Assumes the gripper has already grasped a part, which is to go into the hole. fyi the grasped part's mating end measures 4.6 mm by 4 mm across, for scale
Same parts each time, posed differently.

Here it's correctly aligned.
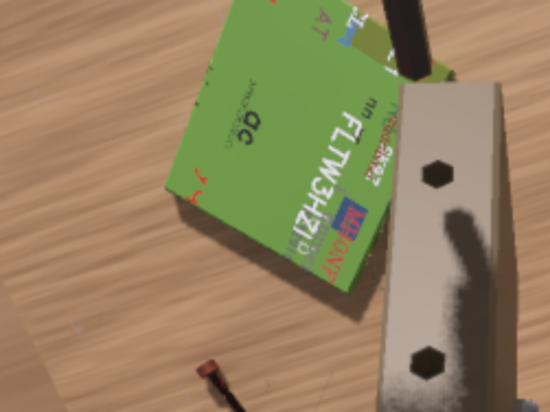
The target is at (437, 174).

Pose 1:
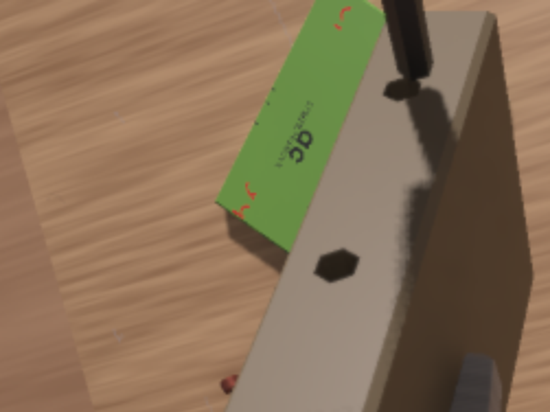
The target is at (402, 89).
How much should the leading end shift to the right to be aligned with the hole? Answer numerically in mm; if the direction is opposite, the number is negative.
-2.3
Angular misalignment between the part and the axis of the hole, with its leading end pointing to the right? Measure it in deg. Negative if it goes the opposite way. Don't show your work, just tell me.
-2
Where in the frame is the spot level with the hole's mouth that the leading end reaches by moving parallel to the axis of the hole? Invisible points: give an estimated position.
(421, 89)

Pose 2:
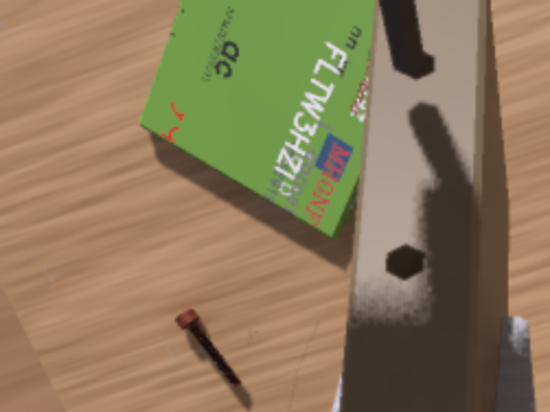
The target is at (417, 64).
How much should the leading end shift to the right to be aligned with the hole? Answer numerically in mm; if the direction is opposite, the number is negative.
1.0
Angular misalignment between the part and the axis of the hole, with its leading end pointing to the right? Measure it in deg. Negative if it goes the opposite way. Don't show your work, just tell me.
-1
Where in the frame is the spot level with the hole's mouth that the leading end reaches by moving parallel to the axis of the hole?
(416, 99)

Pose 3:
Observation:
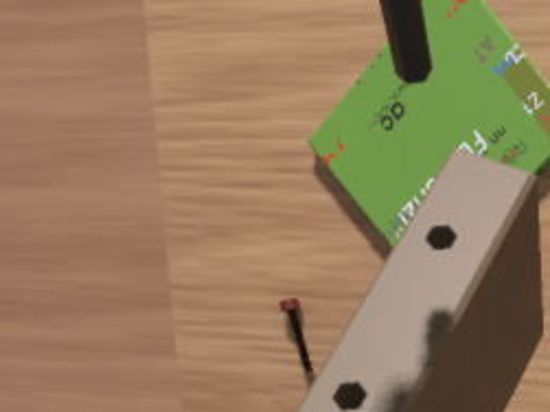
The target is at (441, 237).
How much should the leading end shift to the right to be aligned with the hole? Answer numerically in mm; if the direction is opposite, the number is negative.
-1.1
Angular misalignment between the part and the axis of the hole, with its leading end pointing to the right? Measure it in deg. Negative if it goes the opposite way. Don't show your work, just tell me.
-1
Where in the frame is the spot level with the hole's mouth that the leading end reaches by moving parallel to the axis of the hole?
(448, 238)

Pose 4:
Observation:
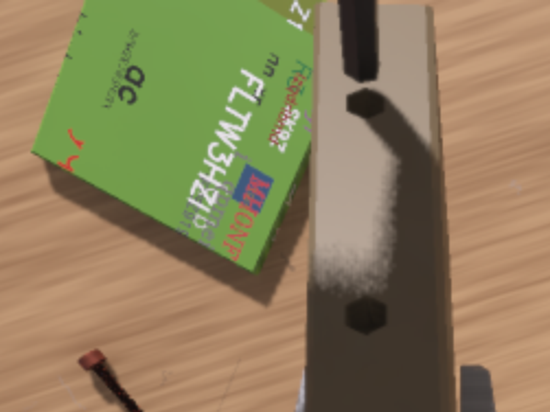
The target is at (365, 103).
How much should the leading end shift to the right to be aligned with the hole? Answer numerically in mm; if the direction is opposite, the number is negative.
-0.2
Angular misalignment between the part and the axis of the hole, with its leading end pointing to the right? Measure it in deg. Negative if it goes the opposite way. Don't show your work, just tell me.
-6
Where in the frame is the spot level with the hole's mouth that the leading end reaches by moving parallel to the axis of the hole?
(365, 92)

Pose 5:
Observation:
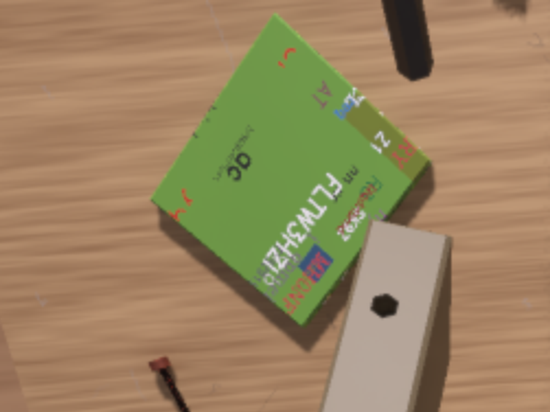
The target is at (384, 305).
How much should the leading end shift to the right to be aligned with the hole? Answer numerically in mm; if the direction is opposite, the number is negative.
-7.2
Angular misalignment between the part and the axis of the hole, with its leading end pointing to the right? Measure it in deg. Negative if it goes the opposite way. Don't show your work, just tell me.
8
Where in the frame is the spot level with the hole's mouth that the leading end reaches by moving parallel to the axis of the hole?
(424, 292)

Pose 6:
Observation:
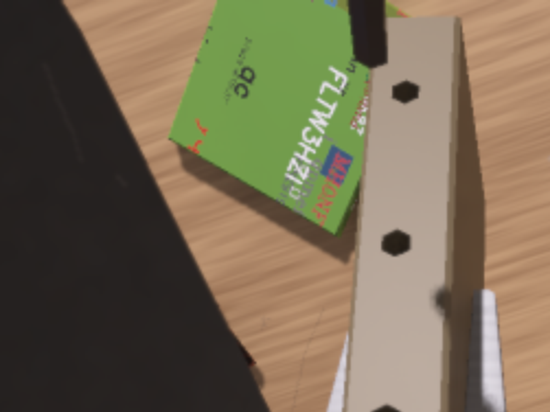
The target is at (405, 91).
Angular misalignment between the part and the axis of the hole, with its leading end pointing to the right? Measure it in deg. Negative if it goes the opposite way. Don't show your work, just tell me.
-8
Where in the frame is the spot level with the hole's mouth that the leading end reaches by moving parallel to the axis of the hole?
(414, 220)

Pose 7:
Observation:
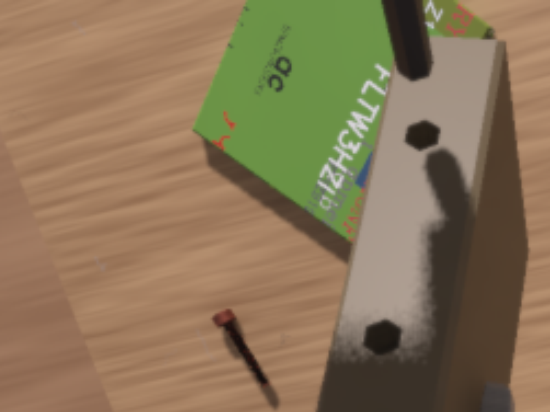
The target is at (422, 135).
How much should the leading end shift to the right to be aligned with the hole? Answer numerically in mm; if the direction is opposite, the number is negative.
-1.3
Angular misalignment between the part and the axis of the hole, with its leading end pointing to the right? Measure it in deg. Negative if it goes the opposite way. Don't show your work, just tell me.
-2
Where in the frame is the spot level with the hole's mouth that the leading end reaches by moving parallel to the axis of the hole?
(431, 132)
